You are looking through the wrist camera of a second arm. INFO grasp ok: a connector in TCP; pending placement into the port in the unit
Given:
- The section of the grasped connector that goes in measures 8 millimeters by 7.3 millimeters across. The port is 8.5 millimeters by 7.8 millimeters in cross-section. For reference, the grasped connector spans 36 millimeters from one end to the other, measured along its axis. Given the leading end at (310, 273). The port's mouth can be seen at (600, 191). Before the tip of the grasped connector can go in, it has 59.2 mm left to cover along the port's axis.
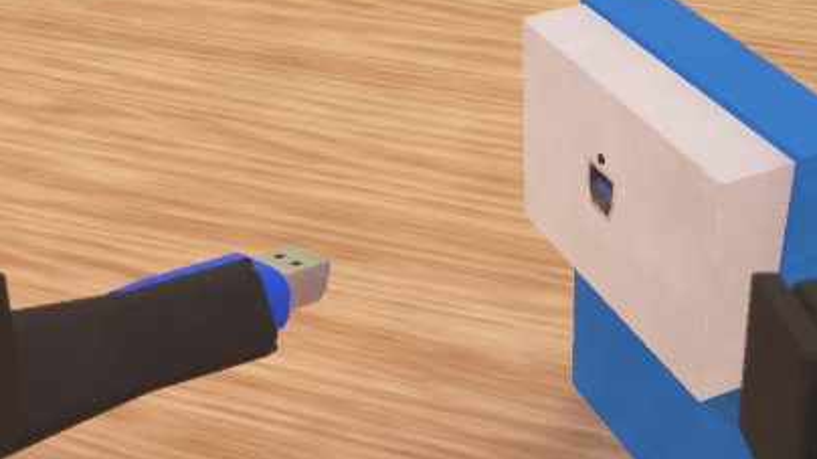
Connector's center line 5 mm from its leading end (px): (289, 280)
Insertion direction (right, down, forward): [0.90, -0.30, 0.31]
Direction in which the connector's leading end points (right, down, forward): [0.55, -0.30, 0.78]
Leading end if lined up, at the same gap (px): (296, 277)
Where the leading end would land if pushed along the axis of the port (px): (630, 182)

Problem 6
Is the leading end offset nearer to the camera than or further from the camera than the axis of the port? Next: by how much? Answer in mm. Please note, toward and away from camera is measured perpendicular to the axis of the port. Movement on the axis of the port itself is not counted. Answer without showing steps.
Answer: 12.5 mm nearer

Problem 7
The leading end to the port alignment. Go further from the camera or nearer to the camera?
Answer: Further

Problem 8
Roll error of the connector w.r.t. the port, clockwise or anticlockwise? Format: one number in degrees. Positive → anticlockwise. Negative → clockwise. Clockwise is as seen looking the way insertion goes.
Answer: 4

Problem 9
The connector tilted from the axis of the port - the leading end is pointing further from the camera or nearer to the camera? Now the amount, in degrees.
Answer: 34 degrees further

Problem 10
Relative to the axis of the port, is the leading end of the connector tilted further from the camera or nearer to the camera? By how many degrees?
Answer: 34 degrees further
